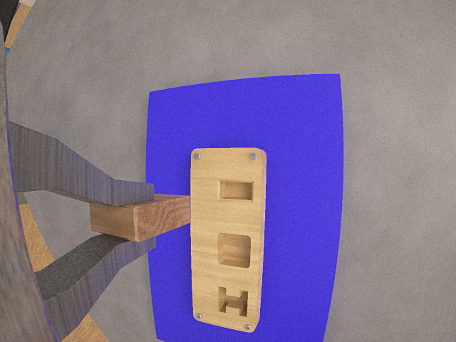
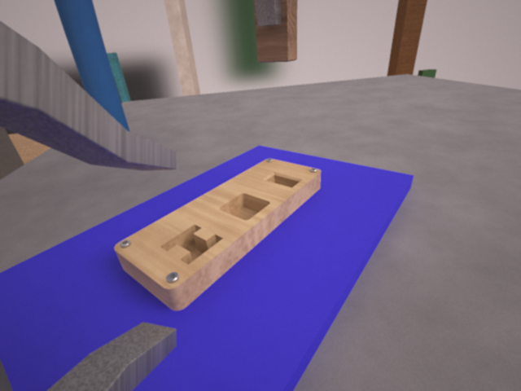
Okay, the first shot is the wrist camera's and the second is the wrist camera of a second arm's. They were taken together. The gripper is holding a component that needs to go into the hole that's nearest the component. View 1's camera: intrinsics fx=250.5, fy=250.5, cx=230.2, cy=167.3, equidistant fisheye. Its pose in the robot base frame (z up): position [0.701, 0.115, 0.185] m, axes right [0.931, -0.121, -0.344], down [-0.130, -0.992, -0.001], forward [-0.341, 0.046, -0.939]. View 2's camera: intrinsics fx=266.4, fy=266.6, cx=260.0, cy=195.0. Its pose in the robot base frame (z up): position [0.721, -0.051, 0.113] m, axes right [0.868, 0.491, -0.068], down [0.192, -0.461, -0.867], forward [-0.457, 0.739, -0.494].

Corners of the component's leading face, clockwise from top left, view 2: [259, 62], [267, 61], [295, 60], [287, 61]
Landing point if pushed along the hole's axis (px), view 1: [233, 190]
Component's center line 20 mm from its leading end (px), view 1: [134, 214]
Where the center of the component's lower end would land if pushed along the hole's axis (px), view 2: [281, 179]
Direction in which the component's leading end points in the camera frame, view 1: [0.34, 0.00, 0.94]

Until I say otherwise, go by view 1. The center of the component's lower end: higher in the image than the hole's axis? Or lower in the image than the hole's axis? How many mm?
Higher, 0.3 mm

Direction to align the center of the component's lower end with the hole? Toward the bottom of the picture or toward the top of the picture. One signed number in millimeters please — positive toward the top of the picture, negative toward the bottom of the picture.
-0.3
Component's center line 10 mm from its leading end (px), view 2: [276, 42]
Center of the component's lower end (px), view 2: [277, 61]
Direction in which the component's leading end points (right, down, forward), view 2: [0.07, 0.87, 0.49]
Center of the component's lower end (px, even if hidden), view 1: [167, 207]

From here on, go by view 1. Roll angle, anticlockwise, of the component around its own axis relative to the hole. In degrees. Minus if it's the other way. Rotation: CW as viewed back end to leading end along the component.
0.9

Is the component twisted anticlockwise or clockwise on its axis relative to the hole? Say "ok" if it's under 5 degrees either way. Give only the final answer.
ok

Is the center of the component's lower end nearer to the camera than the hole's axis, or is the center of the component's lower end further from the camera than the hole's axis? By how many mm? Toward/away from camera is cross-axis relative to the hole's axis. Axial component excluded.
Further, 1.0 mm
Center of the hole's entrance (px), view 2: [282, 179]
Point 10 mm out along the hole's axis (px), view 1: [229, 192]
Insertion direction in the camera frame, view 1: [0.34, 0.00, 0.94]
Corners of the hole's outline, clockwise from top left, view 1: [219, 181], [251, 182], [250, 200], [219, 198]
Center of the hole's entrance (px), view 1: [234, 190]

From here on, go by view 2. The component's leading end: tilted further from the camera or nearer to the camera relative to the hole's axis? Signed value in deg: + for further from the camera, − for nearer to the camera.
0.0
